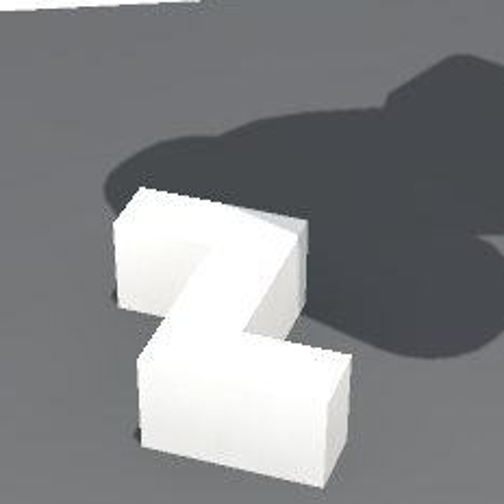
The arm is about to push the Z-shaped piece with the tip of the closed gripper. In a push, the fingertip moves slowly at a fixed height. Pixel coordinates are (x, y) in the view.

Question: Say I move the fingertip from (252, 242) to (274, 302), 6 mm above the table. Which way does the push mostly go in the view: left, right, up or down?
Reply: down

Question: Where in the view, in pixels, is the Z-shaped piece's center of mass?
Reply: (227, 329)

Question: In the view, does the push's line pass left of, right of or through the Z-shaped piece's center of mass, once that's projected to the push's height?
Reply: Right of it

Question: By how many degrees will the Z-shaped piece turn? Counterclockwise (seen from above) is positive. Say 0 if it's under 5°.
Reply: -15
